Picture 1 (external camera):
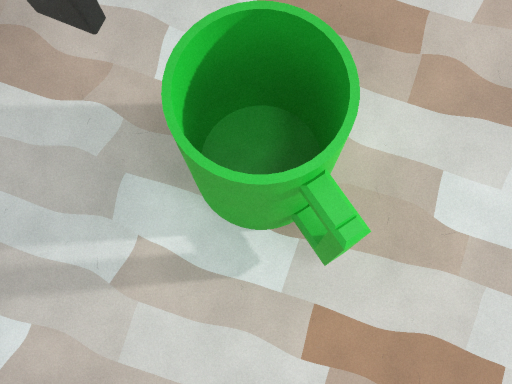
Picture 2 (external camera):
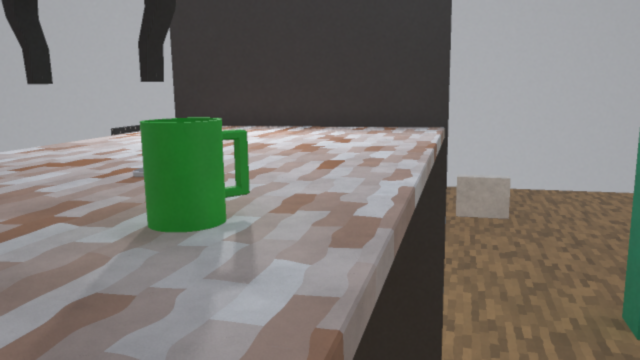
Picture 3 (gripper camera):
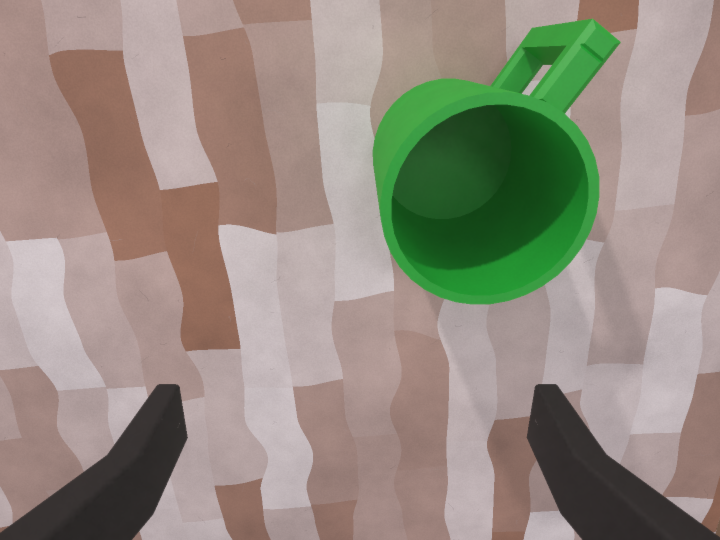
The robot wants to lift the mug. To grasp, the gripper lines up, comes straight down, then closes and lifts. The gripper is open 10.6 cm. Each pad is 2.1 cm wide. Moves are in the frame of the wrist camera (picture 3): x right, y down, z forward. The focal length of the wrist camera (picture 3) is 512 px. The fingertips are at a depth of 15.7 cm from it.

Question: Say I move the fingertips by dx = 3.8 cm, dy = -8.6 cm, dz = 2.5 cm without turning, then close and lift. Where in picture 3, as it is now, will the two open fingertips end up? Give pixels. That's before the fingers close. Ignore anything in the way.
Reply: [316, 150] and [615, 151]

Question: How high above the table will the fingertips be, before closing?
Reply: 7.0 cm

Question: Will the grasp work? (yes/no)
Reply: yes
